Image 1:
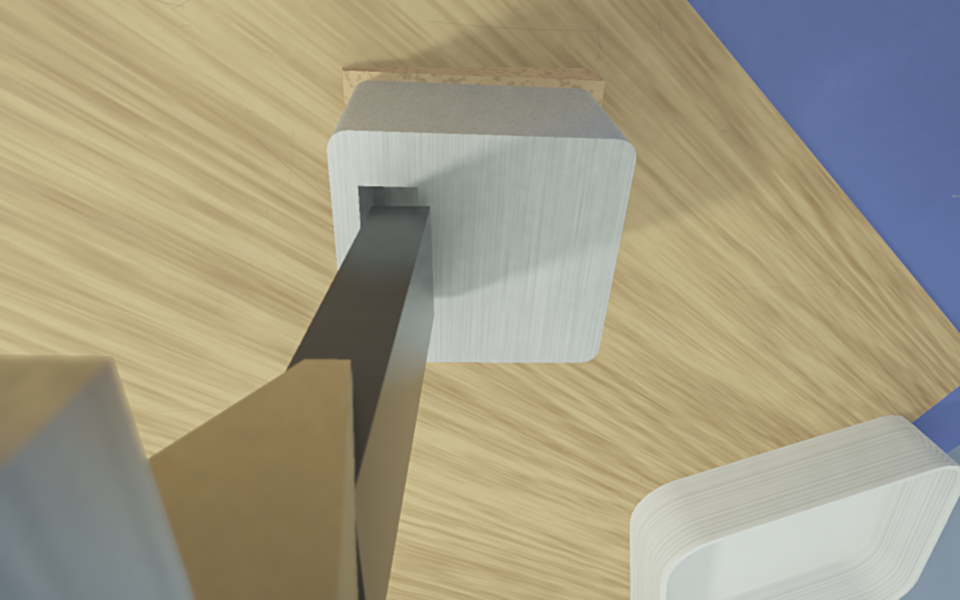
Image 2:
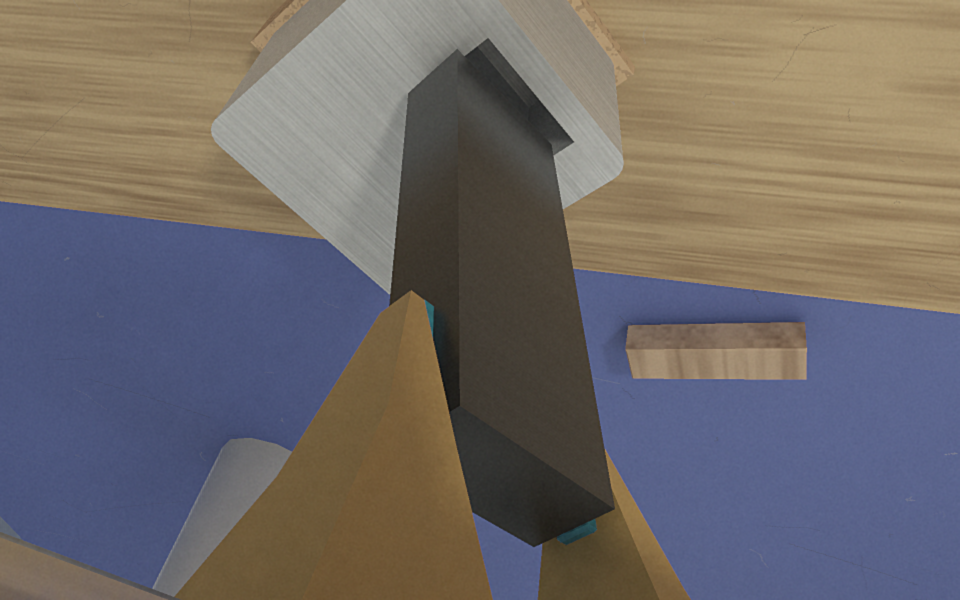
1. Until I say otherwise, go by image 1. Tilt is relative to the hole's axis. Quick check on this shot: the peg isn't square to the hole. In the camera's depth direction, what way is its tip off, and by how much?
Away from the camera, 4°
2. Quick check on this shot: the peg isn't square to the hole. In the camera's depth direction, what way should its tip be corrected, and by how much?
Toward the camera, 4°
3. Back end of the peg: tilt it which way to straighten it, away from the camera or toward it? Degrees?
Away from the camera, 4°
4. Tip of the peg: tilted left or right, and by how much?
Right by 5°
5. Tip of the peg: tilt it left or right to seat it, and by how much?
Left by 5°
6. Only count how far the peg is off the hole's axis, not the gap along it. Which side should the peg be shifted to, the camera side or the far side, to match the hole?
The camera side, 2.6 mm.
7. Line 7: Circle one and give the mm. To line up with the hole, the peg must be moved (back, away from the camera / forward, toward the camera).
Forward, toward the camera, 2.6 mm
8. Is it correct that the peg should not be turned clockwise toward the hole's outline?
No
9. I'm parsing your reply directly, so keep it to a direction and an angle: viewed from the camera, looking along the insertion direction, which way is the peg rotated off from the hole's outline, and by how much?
counterclockwise 2°
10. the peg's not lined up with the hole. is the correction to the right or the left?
to the left
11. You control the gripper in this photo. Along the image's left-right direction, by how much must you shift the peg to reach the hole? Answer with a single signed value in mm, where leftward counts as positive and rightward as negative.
+3.9 mm
